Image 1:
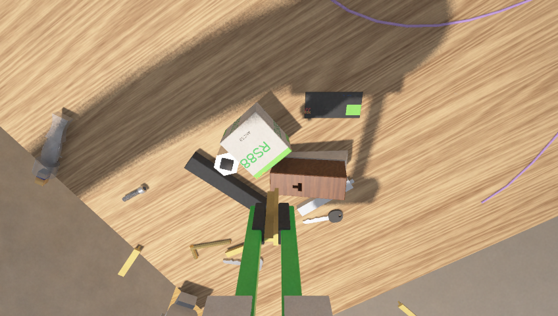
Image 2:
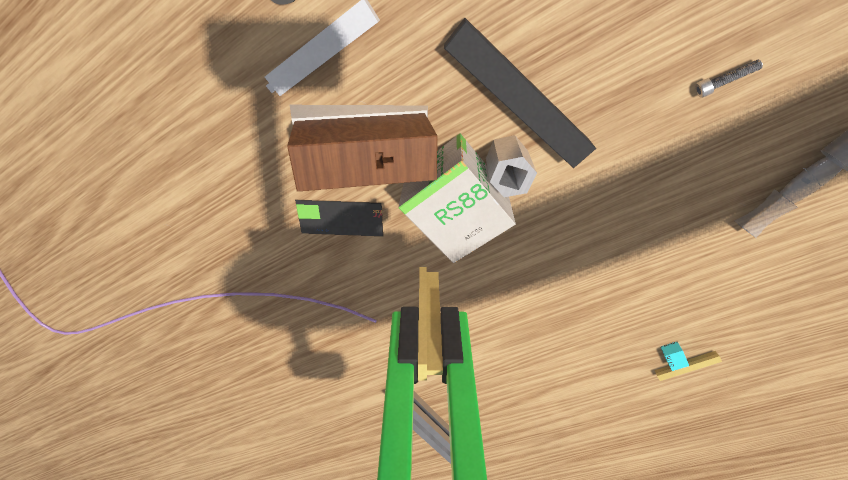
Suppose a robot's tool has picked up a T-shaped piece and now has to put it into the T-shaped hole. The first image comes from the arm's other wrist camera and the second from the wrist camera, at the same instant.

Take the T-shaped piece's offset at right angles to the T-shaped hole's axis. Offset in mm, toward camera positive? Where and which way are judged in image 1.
25.3 mm
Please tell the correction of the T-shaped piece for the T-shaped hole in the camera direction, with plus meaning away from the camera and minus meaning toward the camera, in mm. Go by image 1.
+25.3 mm
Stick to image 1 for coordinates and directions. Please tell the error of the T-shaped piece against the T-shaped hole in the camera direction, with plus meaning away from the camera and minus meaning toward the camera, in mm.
-25.3 mm
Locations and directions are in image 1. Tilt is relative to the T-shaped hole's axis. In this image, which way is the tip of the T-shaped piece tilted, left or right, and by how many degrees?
Left, 9 degrees
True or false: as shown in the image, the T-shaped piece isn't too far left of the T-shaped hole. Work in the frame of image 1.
False
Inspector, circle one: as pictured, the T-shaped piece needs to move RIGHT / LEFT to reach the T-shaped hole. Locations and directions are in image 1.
Right
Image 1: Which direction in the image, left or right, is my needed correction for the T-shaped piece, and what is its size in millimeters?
Right, 18.8 mm
